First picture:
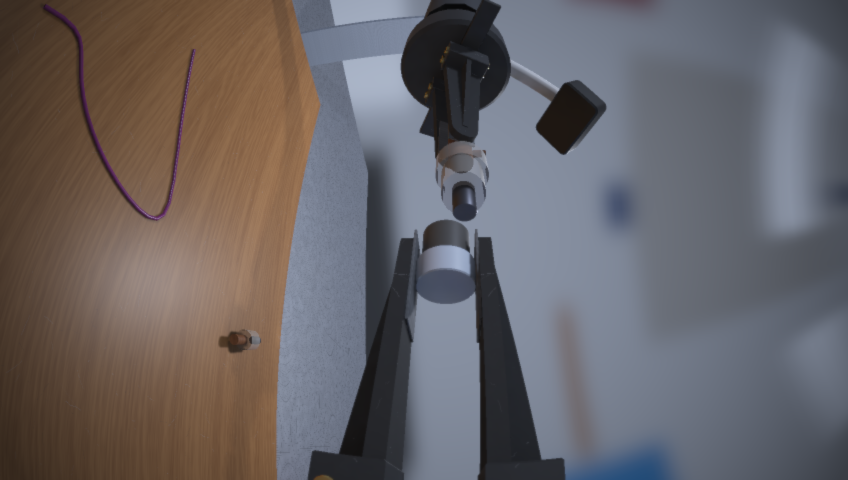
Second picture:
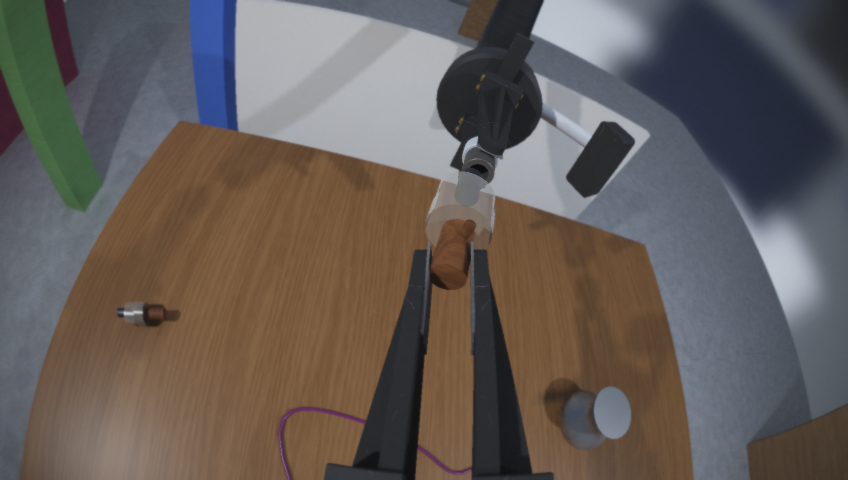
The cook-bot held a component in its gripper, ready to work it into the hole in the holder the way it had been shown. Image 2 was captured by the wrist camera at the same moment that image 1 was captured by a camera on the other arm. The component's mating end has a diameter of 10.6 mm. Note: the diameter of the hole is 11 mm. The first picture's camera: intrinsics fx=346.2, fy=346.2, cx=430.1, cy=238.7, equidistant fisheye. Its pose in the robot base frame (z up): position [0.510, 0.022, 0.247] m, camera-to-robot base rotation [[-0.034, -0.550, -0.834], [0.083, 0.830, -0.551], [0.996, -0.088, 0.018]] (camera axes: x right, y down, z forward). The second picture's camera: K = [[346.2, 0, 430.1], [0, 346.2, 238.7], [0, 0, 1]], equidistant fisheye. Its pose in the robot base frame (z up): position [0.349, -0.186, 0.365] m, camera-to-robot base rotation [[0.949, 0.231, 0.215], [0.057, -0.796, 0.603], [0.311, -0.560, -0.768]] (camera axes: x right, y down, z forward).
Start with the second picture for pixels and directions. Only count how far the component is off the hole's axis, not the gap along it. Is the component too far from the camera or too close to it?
Too close to the camera, by 9.0 mm.
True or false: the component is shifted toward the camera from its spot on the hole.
True
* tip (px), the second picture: (471, 177)
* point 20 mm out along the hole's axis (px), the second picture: (474, 195)
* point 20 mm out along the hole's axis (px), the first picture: (446, 201)
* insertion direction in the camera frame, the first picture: [-0.03, 0.72, -0.69]
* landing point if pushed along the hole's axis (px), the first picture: (466, 245)
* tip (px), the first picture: (464, 212)
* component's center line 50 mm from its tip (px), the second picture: (453, 252)
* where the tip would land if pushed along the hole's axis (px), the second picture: (474, 157)
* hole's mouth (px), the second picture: (478, 173)
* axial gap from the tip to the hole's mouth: 18.8 mm
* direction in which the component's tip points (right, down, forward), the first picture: [-0.03, 0.71, -0.71]
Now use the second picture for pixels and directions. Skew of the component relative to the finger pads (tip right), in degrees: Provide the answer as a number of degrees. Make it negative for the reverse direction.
8
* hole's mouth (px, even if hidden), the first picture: (446, 235)
